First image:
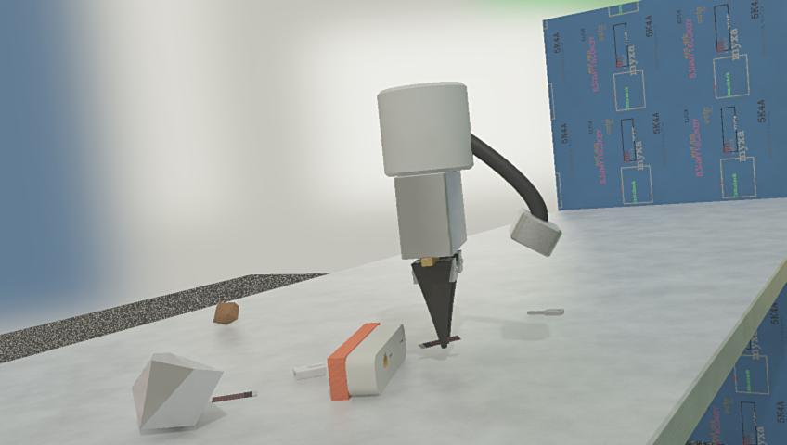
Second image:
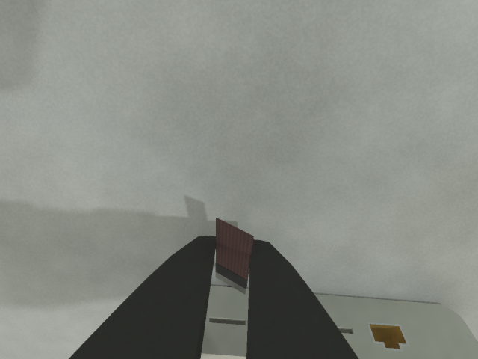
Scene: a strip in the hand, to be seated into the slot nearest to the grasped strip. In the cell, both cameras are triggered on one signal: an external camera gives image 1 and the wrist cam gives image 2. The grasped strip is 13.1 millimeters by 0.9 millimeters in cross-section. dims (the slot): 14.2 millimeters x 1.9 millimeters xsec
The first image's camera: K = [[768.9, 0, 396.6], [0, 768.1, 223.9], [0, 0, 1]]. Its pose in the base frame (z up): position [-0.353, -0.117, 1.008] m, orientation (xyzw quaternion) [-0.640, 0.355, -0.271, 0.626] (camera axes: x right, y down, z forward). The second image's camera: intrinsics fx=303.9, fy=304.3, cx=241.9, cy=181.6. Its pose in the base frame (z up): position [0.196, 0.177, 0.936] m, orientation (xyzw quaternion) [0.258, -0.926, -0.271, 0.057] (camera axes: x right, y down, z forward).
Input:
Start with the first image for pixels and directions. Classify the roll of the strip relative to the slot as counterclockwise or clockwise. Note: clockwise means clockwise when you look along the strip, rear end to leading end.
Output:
clockwise
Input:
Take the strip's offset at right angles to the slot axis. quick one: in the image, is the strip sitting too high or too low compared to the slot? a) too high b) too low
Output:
b
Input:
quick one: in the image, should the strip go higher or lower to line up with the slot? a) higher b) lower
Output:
a
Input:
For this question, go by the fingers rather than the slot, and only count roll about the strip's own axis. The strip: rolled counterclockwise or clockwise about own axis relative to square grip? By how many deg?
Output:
clockwise, 28°
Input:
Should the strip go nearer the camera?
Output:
Yes
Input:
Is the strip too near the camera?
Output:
No
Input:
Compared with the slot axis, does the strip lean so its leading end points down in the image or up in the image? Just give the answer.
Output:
down
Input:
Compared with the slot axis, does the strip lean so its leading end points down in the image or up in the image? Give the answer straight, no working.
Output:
down
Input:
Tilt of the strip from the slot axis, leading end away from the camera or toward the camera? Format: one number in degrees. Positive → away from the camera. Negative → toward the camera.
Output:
2
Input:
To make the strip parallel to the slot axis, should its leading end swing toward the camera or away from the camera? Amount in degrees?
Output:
toward, 2°
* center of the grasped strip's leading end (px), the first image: (420, 346)
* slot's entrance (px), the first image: (401, 342)
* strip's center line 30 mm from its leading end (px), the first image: (454, 338)
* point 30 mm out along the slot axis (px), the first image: (436, 340)
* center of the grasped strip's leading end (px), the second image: (230, 284)
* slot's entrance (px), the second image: (227, 320)
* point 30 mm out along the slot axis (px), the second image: (232, 267)
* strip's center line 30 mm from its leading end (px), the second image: (233, 235)
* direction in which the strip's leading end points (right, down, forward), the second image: [-0.06, 0.74, 0.67]
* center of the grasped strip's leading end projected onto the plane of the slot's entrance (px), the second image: (228, 310)
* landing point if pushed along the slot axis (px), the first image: (401, 347)
